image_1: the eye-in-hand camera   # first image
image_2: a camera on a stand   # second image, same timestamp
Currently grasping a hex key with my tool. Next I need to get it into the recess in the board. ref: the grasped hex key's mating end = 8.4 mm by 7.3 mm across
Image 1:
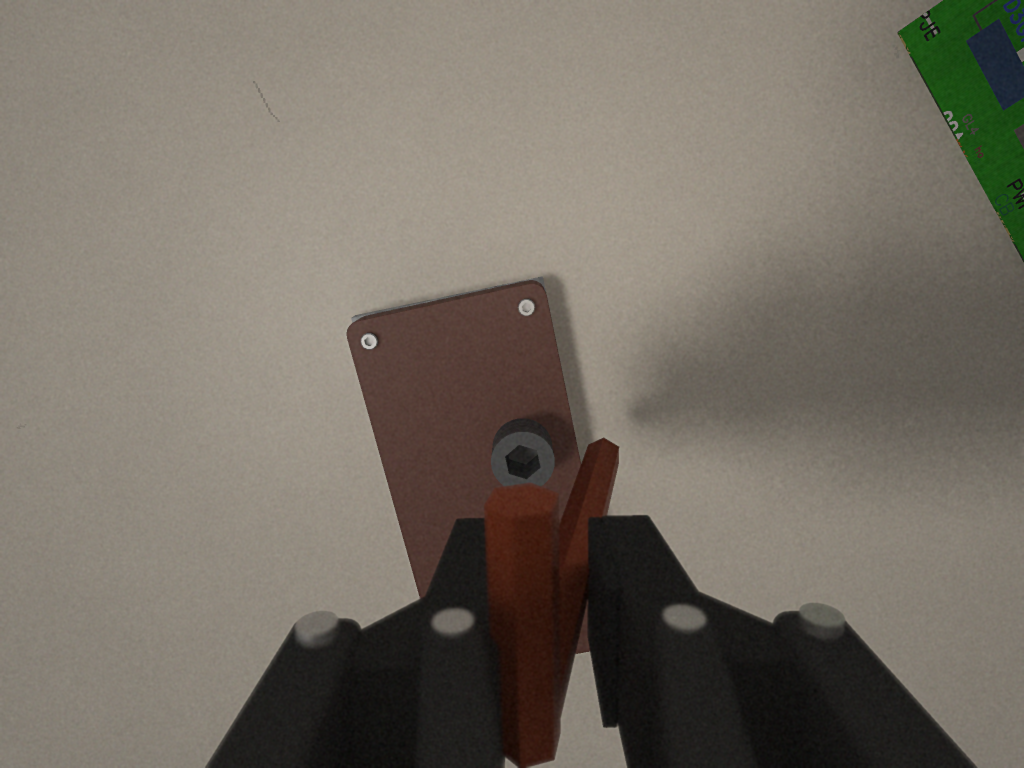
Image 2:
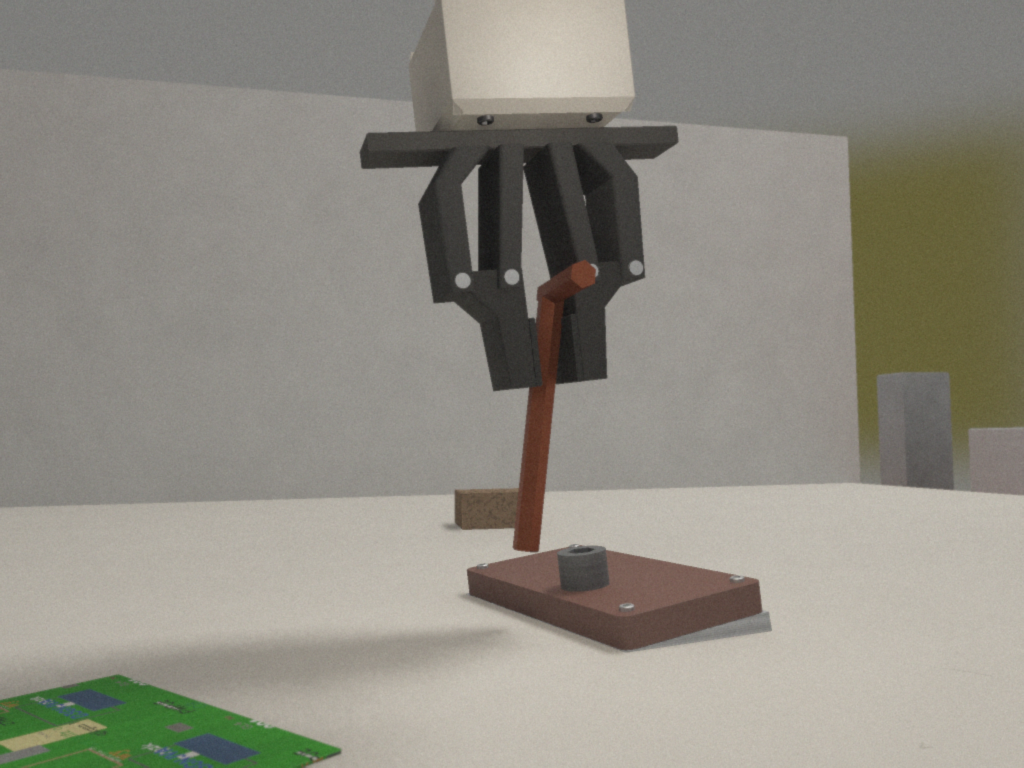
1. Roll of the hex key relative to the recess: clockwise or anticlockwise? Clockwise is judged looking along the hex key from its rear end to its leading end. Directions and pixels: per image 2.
Clockwise

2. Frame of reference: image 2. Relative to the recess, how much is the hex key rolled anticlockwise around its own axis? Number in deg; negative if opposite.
-11

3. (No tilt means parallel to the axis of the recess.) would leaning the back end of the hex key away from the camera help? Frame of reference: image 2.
no

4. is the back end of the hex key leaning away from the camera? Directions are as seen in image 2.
yes

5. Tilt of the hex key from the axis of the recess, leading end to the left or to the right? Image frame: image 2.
Left

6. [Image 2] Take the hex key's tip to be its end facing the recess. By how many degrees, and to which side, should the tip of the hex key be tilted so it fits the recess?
12° to the right

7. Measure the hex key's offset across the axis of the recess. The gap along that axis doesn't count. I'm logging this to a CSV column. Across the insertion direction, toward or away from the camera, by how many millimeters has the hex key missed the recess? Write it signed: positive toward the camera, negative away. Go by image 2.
8.9

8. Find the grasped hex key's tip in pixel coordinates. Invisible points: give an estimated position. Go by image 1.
(603,453)

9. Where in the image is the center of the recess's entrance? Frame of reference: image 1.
(522,462)

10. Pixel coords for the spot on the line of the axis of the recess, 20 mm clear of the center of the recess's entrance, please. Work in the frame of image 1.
(523,495)

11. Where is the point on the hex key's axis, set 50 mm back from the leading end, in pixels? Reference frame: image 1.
(569,569)

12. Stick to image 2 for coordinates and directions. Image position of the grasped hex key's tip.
(525,551)

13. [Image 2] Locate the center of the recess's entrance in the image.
(581,550)

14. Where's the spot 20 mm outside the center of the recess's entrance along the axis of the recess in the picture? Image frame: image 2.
(574,487)

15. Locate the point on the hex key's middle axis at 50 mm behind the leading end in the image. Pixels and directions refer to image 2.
(541,390)

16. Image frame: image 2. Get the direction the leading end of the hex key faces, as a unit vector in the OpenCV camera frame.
[-0.10, 0.99, -0.12]

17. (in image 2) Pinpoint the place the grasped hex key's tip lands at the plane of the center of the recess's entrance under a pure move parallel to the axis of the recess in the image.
(526,561)

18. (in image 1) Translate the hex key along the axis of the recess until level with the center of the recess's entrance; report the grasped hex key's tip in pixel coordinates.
(601,448)

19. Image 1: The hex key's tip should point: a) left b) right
a
